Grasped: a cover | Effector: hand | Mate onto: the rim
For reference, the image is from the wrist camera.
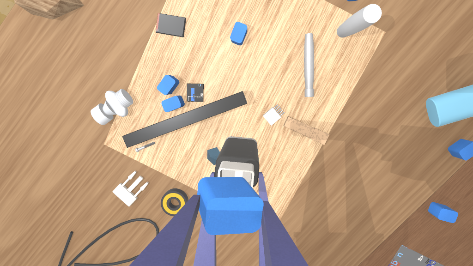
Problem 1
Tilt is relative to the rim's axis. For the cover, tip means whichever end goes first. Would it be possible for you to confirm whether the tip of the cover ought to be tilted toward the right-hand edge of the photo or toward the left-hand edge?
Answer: It ought to be tilted toward the right-hand edge.

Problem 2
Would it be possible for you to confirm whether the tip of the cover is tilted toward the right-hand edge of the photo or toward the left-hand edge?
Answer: It is tilted toward the left-hand edge.

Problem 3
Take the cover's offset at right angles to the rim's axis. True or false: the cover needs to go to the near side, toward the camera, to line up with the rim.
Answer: True

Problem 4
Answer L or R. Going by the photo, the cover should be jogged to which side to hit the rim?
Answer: R

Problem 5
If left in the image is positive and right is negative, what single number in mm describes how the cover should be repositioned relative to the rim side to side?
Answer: -5.6 mm
